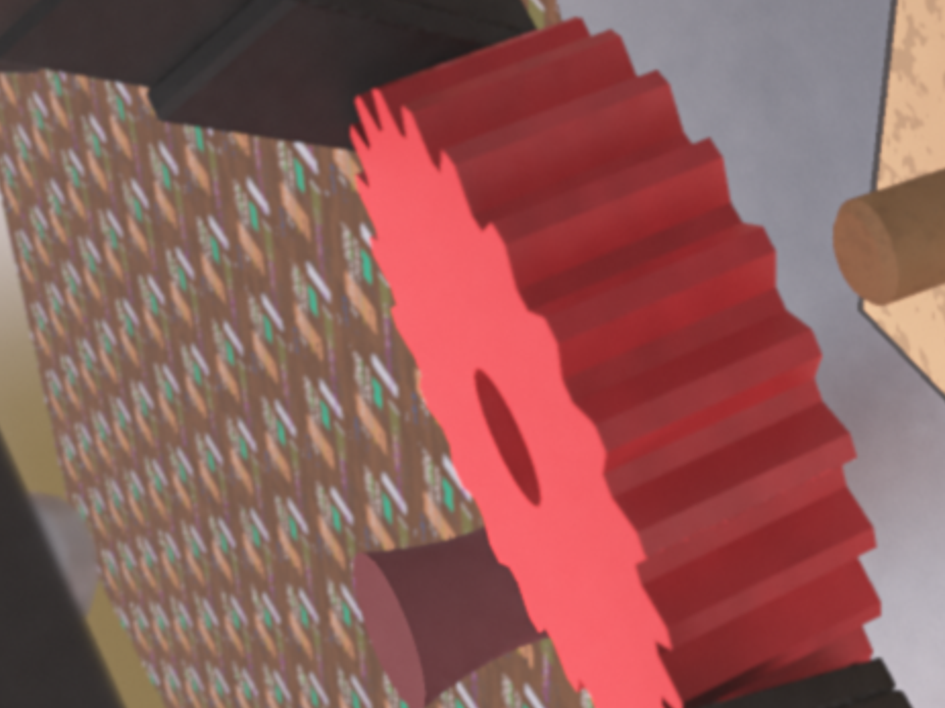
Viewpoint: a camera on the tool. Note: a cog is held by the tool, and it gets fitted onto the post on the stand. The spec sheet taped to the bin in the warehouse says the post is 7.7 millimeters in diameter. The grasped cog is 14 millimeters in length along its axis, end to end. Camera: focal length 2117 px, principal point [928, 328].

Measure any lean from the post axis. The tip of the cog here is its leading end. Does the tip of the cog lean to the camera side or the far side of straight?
It leans to the camera side, by 7°.

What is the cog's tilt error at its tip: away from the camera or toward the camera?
The tip is off by 7° toward the camera.

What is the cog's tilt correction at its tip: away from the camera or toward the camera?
The tip needs 7° away from the camera.

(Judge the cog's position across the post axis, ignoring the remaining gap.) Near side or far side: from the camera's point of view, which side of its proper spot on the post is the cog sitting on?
Far side

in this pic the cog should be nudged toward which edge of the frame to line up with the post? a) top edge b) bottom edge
a

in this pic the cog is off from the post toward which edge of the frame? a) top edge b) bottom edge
b

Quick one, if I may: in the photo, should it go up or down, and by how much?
Up, 3 mm

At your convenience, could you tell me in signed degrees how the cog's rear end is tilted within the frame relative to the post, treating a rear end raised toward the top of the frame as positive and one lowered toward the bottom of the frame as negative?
-4°

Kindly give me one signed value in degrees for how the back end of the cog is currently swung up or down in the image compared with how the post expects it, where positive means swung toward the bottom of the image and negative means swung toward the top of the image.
+4°
